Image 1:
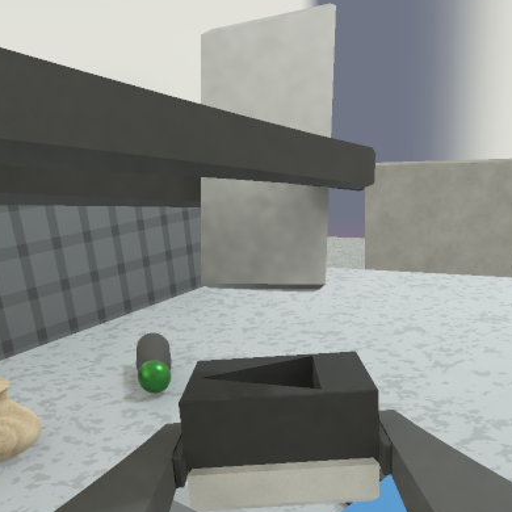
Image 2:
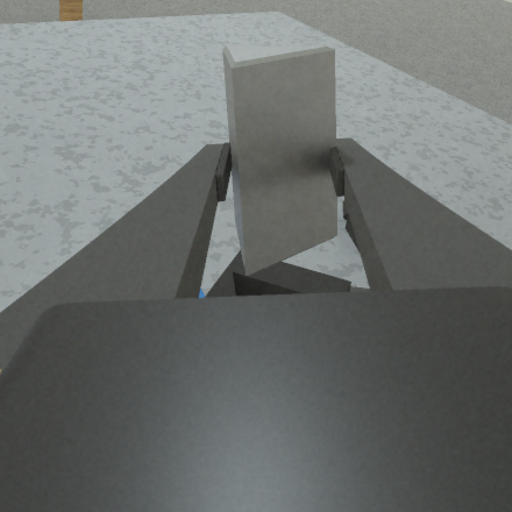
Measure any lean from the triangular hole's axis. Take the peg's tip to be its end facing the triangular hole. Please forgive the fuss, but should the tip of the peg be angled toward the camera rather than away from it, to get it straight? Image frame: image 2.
No

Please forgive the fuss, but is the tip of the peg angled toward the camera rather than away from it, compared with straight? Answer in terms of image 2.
Yes

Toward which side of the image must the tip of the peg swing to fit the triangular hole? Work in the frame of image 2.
Left

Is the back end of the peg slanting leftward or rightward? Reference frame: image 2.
It slants leftward.

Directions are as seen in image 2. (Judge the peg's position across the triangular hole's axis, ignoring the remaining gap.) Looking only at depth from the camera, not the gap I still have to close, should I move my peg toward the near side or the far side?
Toward the near side.

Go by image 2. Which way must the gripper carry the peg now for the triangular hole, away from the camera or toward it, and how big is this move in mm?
Toward the camera, 2.4 mm.

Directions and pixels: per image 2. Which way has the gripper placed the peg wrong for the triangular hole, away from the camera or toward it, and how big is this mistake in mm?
Away from the camera, 2.4 mm.
